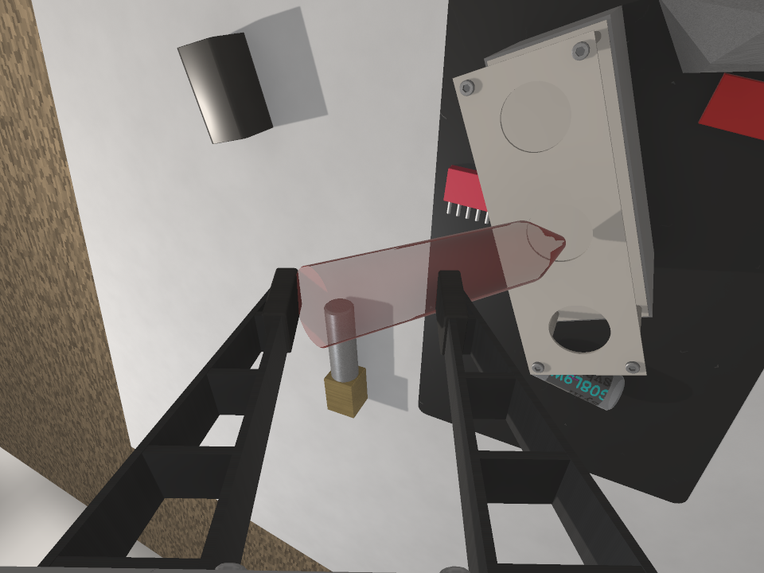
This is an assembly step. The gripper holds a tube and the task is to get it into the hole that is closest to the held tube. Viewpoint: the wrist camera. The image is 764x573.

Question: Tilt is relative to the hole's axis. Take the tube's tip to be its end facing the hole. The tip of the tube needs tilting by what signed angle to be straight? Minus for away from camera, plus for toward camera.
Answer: +2°

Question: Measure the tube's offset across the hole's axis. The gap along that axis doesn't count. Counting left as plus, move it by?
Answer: 1.8 mm

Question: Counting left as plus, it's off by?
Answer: -1.8 mm

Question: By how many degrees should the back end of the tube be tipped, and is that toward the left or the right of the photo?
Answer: 30°, toward the right.
